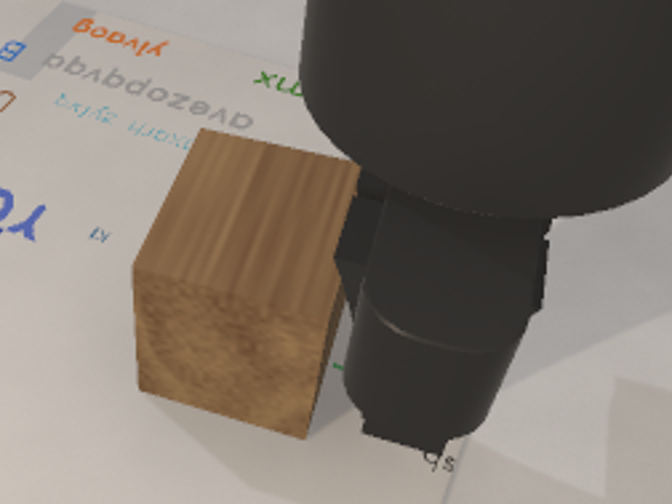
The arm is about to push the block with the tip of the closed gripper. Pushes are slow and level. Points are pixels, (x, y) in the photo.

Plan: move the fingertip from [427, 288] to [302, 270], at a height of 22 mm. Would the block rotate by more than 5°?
Yes
